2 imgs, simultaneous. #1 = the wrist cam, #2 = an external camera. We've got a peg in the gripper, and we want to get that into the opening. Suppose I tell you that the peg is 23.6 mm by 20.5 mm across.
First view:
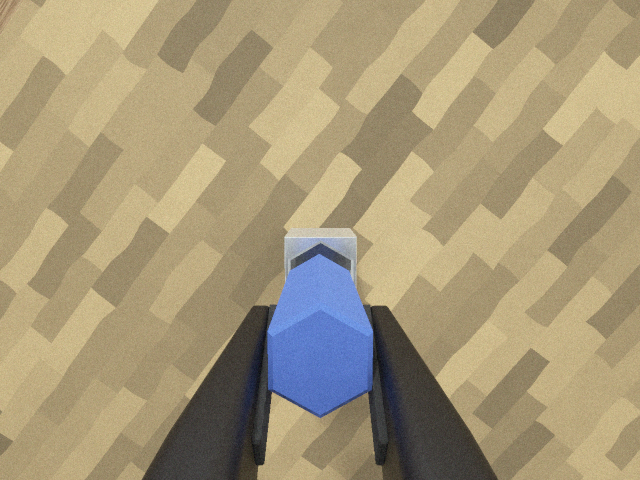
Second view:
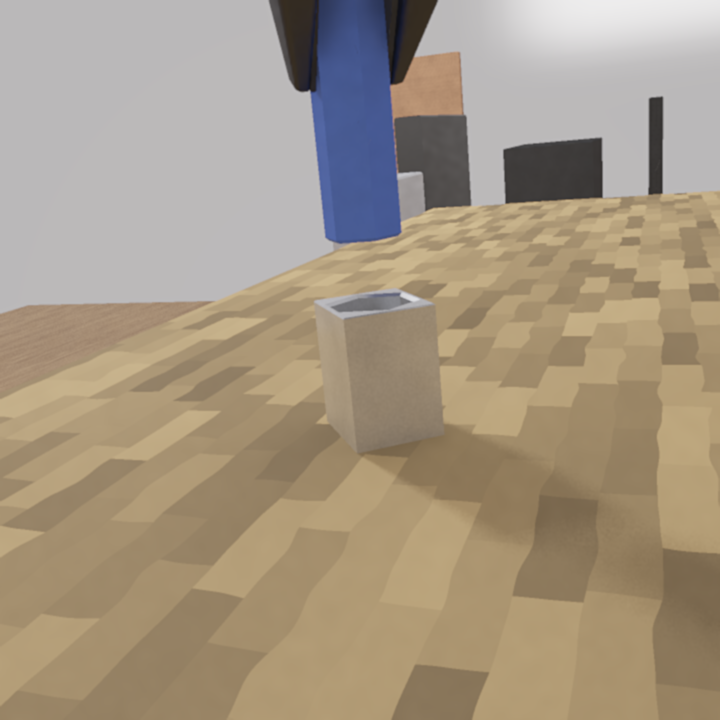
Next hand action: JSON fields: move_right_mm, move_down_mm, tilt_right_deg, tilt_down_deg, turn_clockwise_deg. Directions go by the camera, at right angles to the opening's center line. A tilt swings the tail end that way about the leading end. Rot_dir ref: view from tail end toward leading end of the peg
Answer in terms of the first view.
{"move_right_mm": 0.6, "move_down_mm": 0.8, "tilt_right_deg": 0, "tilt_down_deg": 0, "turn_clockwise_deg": 0}
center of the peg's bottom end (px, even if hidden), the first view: (319, 286)
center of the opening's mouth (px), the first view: (320, 277)
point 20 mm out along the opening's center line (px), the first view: (320, 289)
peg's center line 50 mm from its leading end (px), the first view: (319, 333)
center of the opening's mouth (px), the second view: (371, 301)
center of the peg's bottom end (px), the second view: (363, 238)
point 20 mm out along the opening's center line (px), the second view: (365, 236)
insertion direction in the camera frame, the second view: [0.09, 0.96, 0.27]
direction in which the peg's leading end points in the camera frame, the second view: [0.09, 0.96, 0.26]
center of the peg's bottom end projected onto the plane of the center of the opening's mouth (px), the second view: (369, 301)
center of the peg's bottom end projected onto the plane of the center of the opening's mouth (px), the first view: (319, 275)
